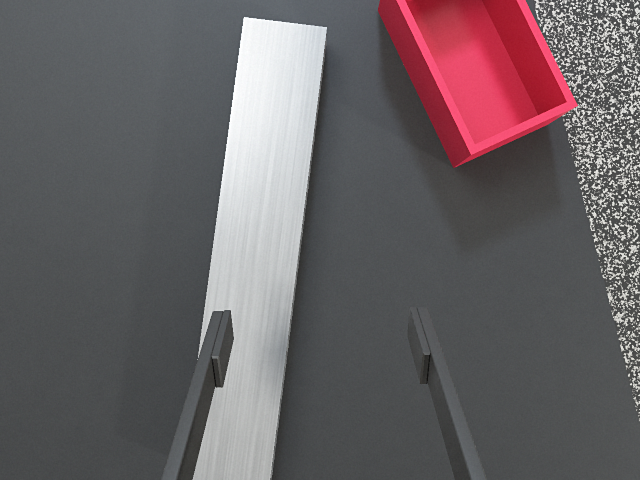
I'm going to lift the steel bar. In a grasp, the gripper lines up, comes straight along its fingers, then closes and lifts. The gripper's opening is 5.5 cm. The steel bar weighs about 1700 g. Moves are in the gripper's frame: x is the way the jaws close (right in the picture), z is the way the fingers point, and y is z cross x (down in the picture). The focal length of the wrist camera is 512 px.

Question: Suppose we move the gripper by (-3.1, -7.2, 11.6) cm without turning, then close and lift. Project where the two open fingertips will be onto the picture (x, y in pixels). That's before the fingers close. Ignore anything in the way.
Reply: (185, 40) and (307, 38)

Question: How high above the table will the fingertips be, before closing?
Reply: 6.0 cm

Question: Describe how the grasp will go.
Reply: The fingers miss it, and close on air.
